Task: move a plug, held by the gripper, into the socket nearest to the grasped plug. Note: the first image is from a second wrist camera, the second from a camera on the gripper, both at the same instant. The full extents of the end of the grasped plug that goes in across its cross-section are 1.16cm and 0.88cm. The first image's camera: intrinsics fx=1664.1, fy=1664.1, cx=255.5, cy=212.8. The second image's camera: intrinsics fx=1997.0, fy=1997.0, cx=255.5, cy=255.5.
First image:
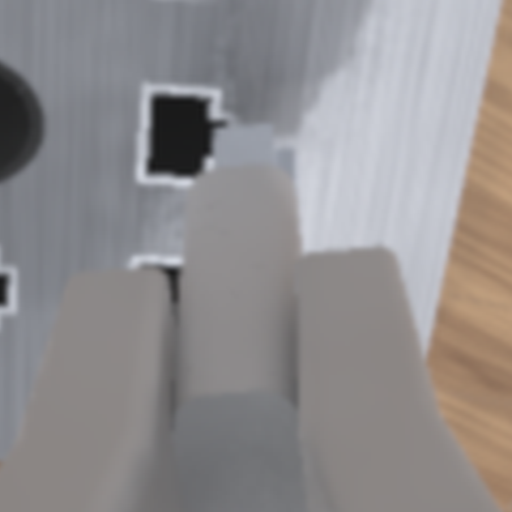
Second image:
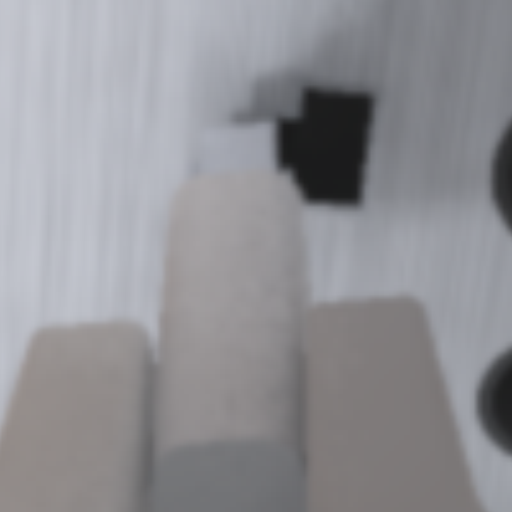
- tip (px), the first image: [249, 169]
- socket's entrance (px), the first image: [178, 136]
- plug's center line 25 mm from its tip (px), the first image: [246, 288]
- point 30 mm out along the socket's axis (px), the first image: [170, 298]
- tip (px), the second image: [244, 178]
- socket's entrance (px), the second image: [332, 148]
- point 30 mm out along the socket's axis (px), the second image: [335, 277]
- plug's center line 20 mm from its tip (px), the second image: [242, 288]
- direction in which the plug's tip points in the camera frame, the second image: [0.01, -0.51, 0.86]
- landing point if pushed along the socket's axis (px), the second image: [247, 150]
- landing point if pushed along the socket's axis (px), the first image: [248, 133]
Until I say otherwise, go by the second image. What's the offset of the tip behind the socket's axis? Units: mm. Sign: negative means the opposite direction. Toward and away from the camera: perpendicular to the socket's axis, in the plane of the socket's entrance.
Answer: 0.5
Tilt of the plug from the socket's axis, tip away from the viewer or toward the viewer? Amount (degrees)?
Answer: 6 degrees toward
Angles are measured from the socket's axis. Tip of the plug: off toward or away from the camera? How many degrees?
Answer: Toward, 6°
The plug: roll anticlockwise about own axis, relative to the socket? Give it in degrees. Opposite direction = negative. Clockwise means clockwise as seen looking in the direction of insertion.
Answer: 12
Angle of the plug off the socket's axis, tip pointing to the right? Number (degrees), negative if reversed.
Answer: -1
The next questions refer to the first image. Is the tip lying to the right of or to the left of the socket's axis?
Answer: right
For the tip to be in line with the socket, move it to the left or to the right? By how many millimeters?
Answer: 8.4 mm left
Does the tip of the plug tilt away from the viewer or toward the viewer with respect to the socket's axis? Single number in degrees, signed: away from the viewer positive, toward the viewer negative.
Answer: 6
